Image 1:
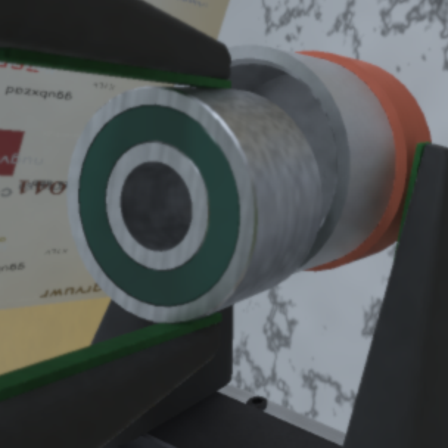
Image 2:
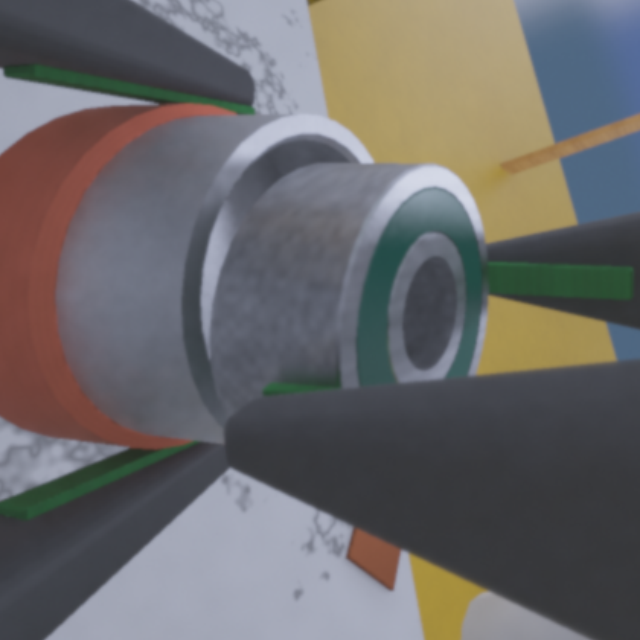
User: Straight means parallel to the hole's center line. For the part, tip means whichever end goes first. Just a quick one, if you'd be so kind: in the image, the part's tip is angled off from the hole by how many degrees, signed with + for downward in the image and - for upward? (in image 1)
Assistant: -3°
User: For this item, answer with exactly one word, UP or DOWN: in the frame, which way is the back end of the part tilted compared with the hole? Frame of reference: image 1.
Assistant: DOWN
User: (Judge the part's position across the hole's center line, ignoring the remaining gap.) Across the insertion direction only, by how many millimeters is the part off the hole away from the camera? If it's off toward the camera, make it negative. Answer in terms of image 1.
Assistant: -1.2 mm
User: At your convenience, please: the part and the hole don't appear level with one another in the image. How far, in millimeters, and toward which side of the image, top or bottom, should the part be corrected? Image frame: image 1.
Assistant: Toward the top, 4.5 mm
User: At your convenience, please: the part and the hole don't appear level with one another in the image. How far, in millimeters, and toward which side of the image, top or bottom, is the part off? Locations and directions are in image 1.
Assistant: Toward the bottom, 4.5 mm
